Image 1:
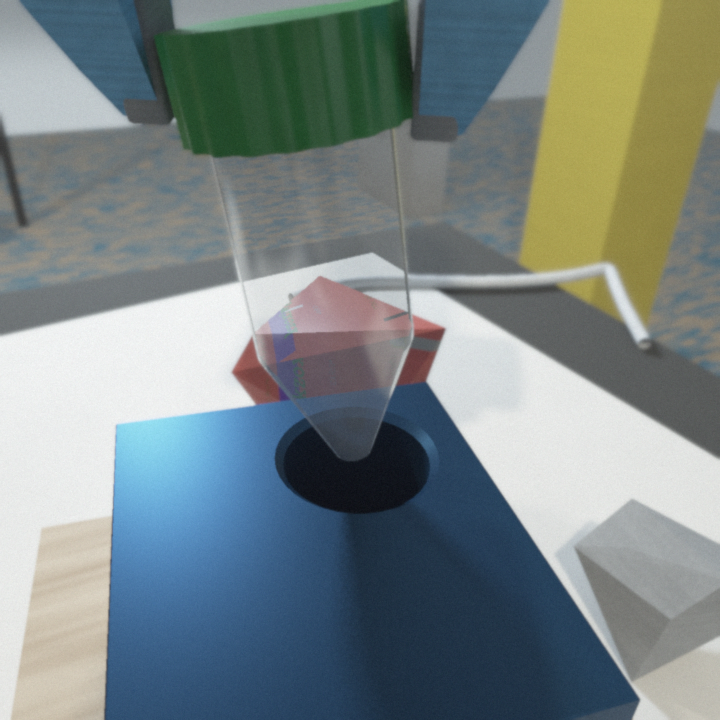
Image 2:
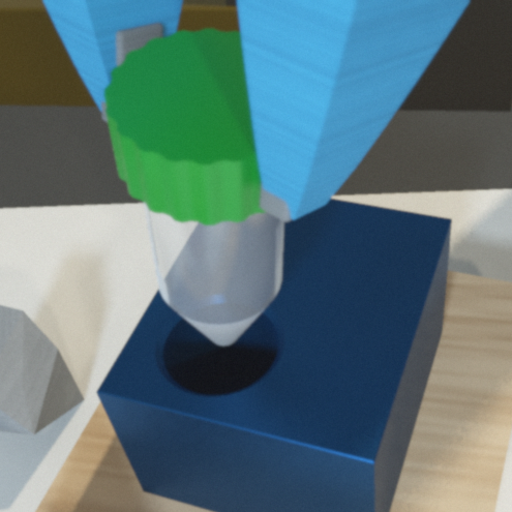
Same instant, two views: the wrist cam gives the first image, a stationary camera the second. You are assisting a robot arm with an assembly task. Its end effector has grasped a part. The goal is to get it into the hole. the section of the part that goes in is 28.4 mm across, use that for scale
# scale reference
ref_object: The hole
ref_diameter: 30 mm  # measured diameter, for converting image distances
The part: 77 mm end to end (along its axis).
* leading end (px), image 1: (353, 449)
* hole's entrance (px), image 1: (357, 454)
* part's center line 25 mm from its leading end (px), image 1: (335, 340)
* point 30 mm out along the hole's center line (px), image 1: (362, 324)
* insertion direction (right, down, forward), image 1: [-0.03, 0.85, 0.52]
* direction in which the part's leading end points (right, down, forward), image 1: [0.13, 0.85, 0.51]
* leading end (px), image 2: (224, 333)
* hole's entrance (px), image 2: (219, 342)
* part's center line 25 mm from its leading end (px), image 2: (220, 274)
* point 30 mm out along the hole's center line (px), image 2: (199, 260)
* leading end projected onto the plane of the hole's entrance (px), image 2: (225, 340)
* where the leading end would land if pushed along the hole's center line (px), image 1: (353, 459)

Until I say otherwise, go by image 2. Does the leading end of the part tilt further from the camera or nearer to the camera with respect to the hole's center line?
further

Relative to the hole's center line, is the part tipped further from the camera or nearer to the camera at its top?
nearer

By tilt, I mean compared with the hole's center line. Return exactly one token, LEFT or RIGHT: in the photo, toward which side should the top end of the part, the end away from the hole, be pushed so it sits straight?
LEFT

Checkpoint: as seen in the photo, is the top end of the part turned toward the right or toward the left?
right
